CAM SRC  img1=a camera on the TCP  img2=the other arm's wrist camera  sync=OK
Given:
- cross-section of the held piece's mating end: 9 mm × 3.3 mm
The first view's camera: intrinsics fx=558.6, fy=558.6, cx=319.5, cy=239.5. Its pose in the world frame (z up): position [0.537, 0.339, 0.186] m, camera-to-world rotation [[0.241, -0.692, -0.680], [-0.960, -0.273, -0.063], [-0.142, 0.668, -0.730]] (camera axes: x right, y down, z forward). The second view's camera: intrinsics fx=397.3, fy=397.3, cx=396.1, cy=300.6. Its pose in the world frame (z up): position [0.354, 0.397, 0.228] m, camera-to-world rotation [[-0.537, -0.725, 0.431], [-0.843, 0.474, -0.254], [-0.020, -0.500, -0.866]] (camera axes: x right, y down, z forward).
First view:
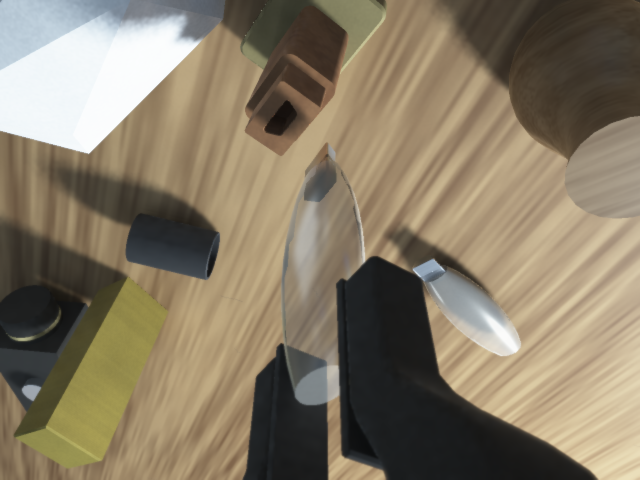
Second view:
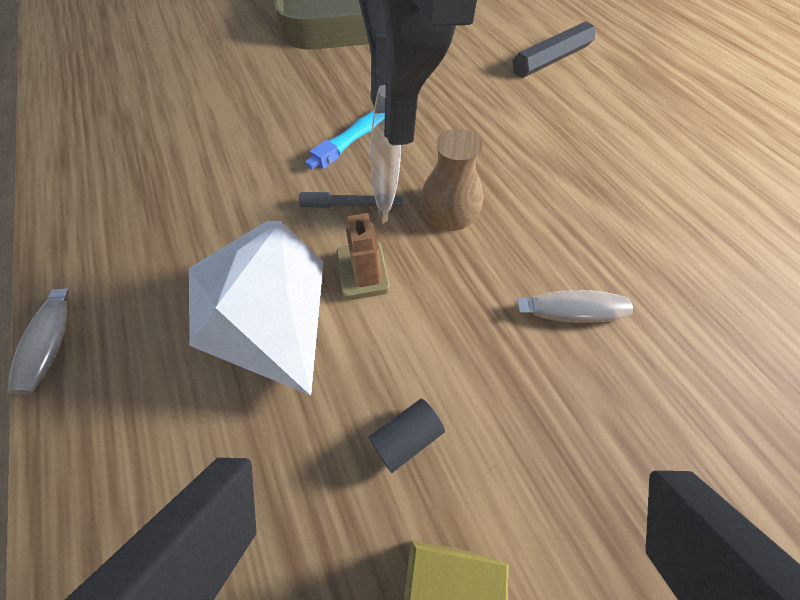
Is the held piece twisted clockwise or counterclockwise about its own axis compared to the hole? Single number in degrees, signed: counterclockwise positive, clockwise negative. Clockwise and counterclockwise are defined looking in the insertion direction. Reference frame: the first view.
3
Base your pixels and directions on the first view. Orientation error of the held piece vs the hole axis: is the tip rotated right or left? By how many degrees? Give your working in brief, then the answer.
Tip at (321, 159)
50 mm back along its center line: (322, 341)
If it were straight, that would be at (275, 345)
The difference has a component of 42.4 px right
At about 6.63 px/mm, that's 42.4 / 6.63 = 6.4 mm
Its back end leans asin(6.4 / 50) = 7° that way, so its tip points left
So: left, 7°
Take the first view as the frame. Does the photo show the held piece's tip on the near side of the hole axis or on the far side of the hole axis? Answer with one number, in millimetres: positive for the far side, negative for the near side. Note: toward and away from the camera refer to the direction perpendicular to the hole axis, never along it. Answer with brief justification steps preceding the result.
The first view: tip at (321, 159), hole at (281, 120)
The second view: tip at (383, 217), hole at (360, 226)
Let g be the gap along the axis, d the offset away from the first view's camera, and s the offset to the right in the first view
s ≈ 10.7 mm
In the first view it looks 4.6 mm out along the axis: 0.54 g + 0.84 d - 0.07 s = 4.6
In the second view it looks 3.1 mm out along the axis: 0.66 g - 0.7 d + 0.28 s = 3.1
Solving: g = 4.1 mm, d = 3.7 mm
So: 3.7
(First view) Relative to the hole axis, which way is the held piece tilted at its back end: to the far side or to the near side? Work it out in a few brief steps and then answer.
If it were straight, the held piece would be seen about 35° from end-on
It's seen about 32° from end-on
Its back end leans 35 - 32 = 3° to the near side, so its tip points to the far side
So: near side
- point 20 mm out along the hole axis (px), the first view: (261, 174)
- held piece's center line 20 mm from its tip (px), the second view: (384, 181)
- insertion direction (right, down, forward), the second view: [0.02, 0.50, 0.87]
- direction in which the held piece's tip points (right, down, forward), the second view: [-0.05, 0.60, 0.80]
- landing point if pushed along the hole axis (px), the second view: (383, 223)
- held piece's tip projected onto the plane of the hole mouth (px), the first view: (324, 149)
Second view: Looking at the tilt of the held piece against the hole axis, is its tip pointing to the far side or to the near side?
near side
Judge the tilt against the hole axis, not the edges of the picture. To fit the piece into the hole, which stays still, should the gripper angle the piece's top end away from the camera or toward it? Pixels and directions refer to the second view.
Angle the top end 7 degrees toward the camera.
